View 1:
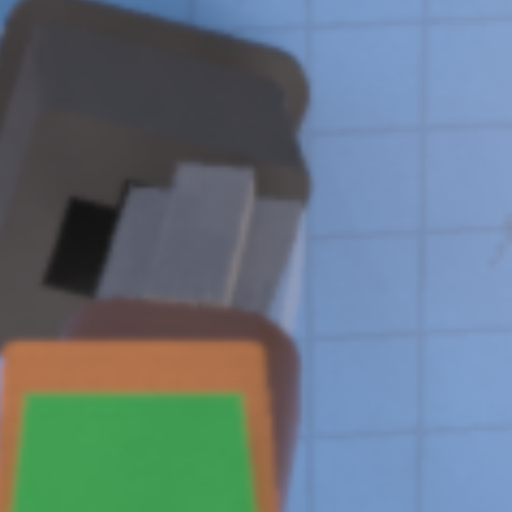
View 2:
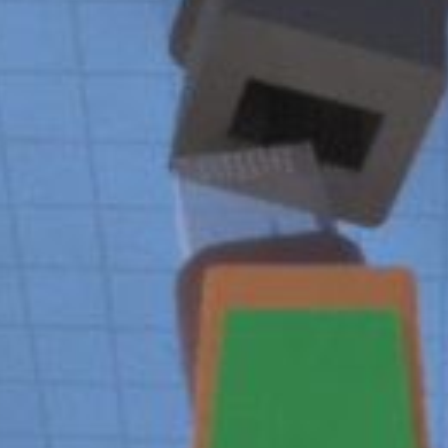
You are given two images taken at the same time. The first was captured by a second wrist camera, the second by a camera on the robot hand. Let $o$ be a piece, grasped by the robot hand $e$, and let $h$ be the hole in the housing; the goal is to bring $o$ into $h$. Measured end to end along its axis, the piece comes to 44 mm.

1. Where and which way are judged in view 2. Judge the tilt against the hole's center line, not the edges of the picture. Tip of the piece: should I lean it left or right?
Right.
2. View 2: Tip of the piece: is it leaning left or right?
Left.
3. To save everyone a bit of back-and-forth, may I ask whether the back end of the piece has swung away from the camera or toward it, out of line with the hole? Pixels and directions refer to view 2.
Toward
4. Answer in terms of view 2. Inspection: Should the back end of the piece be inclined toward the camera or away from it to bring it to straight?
The back end should be inclined 10° away from the camera.
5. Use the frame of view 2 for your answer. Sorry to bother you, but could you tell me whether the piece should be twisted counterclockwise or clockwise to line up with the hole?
Clockwise
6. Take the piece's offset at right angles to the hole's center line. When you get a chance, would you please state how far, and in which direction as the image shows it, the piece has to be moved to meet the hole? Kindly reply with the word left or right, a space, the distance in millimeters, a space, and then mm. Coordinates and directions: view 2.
right 4.7 mm
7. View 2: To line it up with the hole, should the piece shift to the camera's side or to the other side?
the camera's side
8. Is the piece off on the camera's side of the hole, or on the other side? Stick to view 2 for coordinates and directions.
the other side
